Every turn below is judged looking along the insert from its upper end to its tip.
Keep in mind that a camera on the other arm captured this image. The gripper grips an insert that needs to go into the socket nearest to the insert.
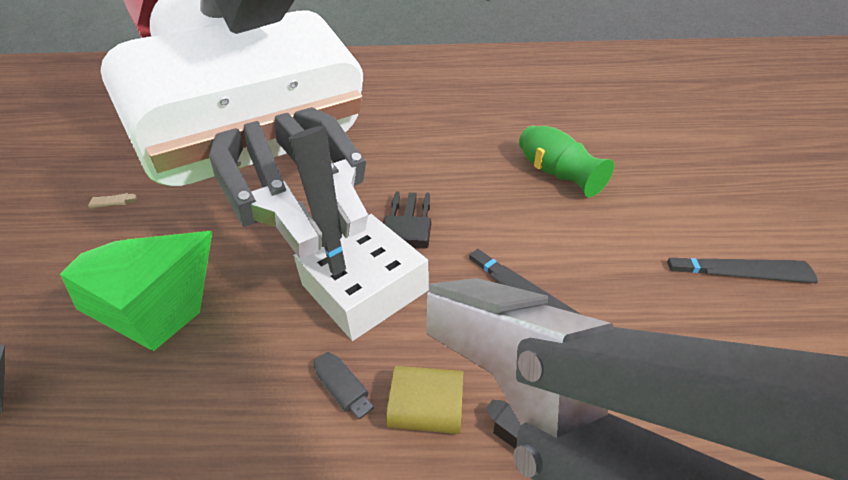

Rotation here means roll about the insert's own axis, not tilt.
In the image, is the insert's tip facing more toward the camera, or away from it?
away
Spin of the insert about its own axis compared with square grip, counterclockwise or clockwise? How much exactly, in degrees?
counterclockwise, 5°
